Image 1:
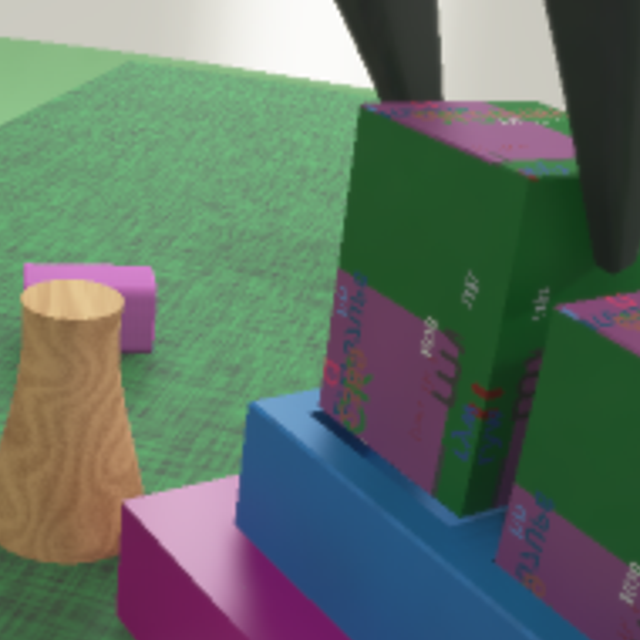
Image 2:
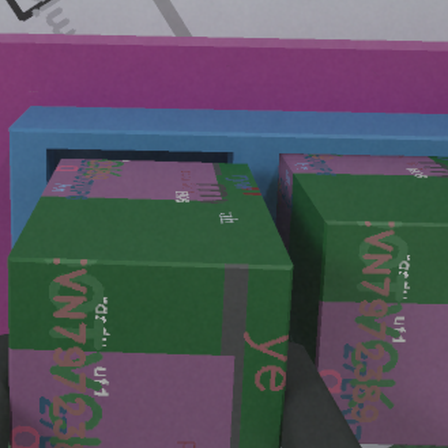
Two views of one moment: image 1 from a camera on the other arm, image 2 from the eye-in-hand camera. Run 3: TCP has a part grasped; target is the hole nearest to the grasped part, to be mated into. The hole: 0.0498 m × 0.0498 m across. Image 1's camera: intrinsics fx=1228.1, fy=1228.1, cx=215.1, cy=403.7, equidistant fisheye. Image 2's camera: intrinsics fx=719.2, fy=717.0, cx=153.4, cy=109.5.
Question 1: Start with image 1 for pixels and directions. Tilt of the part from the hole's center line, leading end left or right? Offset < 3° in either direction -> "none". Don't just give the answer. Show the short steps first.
Leading end at (473, 439)
50 mm back along its center line: (517, 218)
If it were straight, that would be at (517, 218)
The difference has a component of 0.0 px right
At about 5.02 px/mm, that's 0.0 / 5.02 = 0.0 mm
Its back end leans asin(0.0 / 50) = 0° that way
Answer: none

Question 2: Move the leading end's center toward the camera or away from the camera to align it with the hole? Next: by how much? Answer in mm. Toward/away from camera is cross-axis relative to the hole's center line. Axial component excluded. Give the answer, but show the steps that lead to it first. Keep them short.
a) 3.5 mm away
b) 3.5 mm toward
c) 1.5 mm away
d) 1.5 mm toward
Image 1: leading end at (473, 439), hole at (463, 444)
Image 2: leading end at (152, 248), hole at (138, 239)
Let g be the gap along the axis, d the offset away from image 1's camera, and s the offset to the right in image 1
s ≈ 1.9 mm
In image 1 it looks 1.3 mm out along the axis: 0.89 g + 0.46 d = 1.3
In image 2 it looks 2.1 mm out along the axis: 0.36 g - 0.63 d - 0.69 s = 2.1
Solving: g = 3.3 mm, d = -3.5 mm
Answer: a

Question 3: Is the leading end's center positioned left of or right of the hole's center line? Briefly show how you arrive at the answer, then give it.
Leading end at (473, 439), hole at (463, 444)
Gap along the axis ≈ 3.3 mm
Pushed straight in, it lands at (470, 453)
Its miss has a component of 8.5 px right
Scale that way ≈ 4.58 px/mm
Offset = 8.5 / 4.58 = 1.9 mm
Answer: right

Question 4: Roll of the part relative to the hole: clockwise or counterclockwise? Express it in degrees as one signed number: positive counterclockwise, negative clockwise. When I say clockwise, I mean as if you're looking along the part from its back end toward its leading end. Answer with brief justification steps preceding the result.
Across its leading end, its midline runs from (406, 391) to (547, 493)
Matched to the hole, that would run from (406, 392) to (548, 493)
So it's rolled about 1° clockwise
Answer: -1

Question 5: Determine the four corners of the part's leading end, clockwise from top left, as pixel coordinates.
(321, 409), (483, 376), (624, 470), (460, 518)

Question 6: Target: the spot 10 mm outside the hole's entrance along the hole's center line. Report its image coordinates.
(472, 403)

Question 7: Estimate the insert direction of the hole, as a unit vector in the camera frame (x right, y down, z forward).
[-0.09, 0.88, 0.46]

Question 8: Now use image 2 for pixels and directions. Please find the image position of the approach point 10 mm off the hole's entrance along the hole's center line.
(137, 253)

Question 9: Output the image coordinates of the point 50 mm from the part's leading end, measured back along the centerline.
(148, 342)

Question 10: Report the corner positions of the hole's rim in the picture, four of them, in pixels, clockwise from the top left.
(46, 148), (233, 152), (226, 325), (48, 321)

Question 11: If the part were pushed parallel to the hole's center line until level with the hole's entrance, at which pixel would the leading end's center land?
(152, 243)

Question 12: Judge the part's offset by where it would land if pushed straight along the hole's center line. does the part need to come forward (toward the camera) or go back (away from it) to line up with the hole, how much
forward, 1.1 mm

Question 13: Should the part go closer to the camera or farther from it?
Closer

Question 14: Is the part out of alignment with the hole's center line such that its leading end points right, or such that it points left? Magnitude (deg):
0°
